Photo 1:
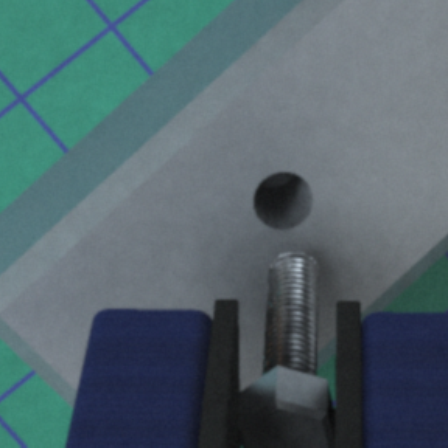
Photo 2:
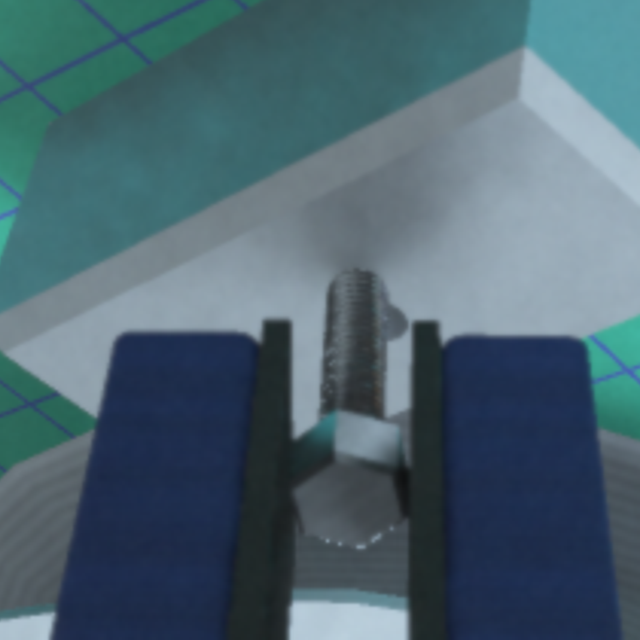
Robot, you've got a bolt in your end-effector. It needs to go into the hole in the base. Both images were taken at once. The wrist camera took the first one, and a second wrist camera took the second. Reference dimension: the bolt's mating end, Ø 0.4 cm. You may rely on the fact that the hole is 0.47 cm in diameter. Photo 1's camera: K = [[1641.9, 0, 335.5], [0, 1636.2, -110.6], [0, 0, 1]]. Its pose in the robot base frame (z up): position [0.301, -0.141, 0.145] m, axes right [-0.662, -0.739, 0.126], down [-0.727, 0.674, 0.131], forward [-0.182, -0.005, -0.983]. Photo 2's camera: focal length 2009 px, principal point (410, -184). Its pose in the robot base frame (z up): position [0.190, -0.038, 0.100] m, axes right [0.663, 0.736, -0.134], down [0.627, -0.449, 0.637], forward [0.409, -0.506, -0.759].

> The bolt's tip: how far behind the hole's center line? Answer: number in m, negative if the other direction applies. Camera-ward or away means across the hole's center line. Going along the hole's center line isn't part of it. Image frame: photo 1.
0.0051

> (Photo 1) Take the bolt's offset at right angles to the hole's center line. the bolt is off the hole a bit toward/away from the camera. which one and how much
away, 5.1 mm

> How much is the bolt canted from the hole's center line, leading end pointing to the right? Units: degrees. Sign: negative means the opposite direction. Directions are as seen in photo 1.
11.2

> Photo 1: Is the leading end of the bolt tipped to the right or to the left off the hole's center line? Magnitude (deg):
11.2° right

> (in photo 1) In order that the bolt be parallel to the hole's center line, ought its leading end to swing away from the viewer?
yes

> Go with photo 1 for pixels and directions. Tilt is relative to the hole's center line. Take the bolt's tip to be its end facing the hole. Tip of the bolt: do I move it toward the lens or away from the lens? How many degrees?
Away from the lens, 13.9°
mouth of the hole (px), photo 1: (283, 200)
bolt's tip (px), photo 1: (294, 271)
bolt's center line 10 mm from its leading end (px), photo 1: (290, 356)
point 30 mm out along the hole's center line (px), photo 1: (330, 358)
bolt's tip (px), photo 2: (357, 292)
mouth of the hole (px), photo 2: (373, 320)
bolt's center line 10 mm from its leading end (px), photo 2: (352, 397)
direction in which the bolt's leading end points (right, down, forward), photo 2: [0.00, -0.40, 0.92]
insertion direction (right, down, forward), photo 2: [0.13, -0.64, 0.76]
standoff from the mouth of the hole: 0.0017 m
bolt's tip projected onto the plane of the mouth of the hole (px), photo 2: (361, 271)
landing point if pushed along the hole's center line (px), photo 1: (292, 263)
